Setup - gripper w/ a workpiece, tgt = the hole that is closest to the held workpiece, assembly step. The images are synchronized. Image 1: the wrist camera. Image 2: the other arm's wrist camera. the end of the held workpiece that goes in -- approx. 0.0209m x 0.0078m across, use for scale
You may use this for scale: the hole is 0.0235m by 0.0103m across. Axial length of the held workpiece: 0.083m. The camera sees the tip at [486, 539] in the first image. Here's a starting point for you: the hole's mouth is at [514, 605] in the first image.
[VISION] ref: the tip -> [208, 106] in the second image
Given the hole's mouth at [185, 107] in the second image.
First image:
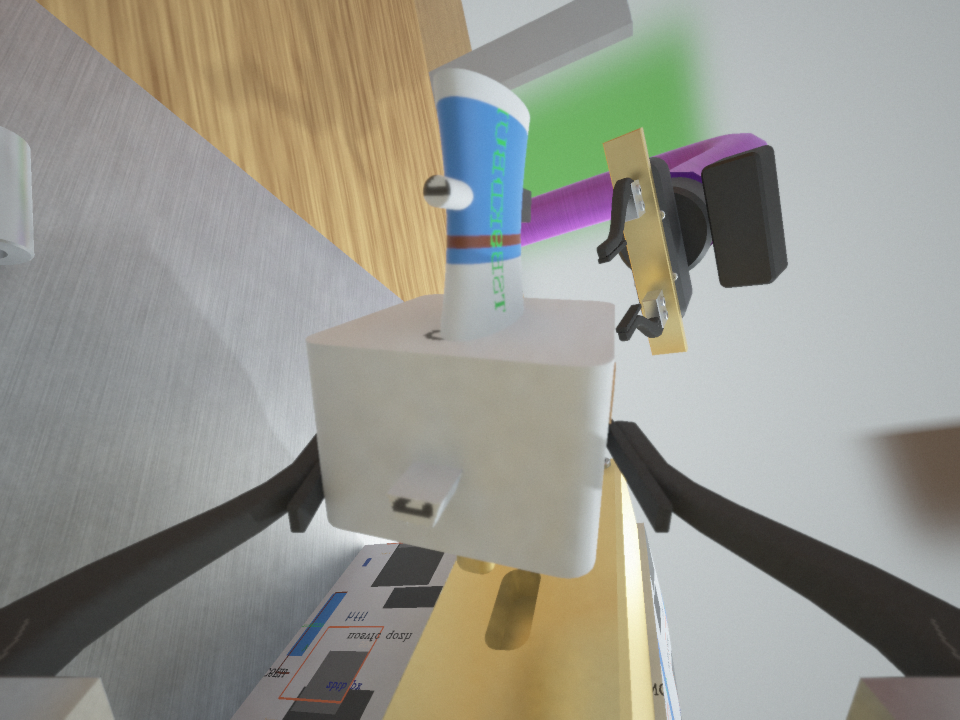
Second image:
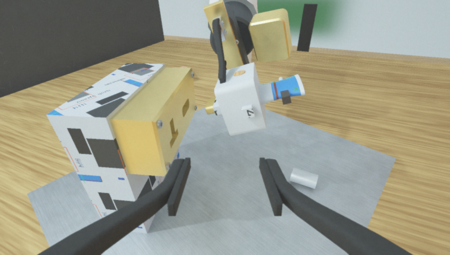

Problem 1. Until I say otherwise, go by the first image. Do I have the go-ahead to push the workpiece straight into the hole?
Not yet. Swing the workpiece's rear end 15 degrees to the left and 8 degrees further from the camera, pivoting on its tip. Move the workpiece 1.4 mm to the right and 2.8 mm further from the camera. Then guide it straight in.
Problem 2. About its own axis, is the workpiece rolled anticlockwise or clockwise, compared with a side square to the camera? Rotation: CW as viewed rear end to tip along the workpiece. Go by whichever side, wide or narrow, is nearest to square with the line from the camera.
Clockwise
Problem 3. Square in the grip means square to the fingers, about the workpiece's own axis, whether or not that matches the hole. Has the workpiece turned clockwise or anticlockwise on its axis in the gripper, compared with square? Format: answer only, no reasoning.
Clockwise
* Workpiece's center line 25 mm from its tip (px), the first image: [486, 435]
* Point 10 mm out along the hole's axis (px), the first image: [502, 569]
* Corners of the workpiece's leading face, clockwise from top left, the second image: [208, 98], [211, 105], [207, 115], [204, 108]
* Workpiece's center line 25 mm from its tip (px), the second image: [233, 100]
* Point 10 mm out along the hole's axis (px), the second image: [196, 107]
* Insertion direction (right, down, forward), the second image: [-0.99, -0.05, 0.10]
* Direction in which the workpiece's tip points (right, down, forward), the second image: [-0.94, 0.20, 0.26]
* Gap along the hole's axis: 20.3 mm
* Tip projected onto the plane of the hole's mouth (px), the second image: [186, 105]
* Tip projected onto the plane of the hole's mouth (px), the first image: [511, 616]
